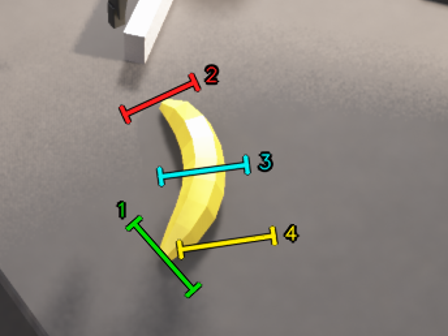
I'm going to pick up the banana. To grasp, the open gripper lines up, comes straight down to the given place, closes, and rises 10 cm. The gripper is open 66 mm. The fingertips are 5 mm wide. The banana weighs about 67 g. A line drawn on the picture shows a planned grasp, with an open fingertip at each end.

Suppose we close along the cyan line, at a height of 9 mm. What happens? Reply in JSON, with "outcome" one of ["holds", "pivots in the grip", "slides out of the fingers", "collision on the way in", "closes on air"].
{"outcome": "holds"}
